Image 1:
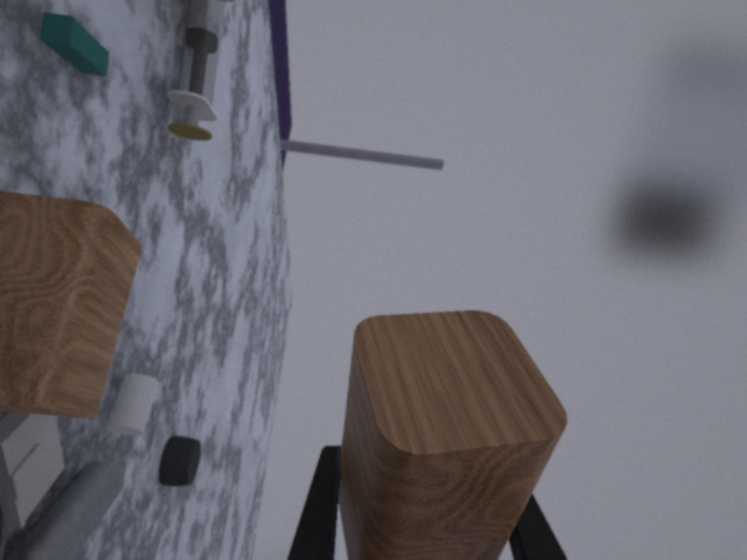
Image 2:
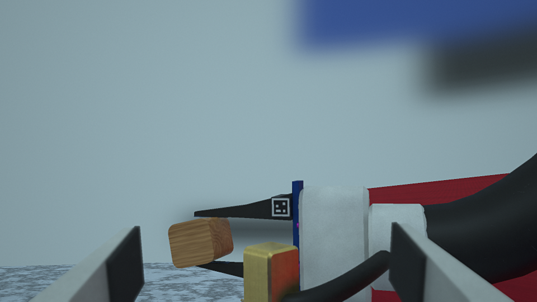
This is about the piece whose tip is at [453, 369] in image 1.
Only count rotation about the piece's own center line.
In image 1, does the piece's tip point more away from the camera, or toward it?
Toward

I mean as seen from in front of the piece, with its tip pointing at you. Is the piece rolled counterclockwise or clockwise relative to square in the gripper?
Counterclockwise

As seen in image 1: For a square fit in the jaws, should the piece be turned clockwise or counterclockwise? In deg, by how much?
Clockwise, 12°

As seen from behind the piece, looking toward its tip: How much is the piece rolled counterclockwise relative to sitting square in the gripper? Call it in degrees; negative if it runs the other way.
-12
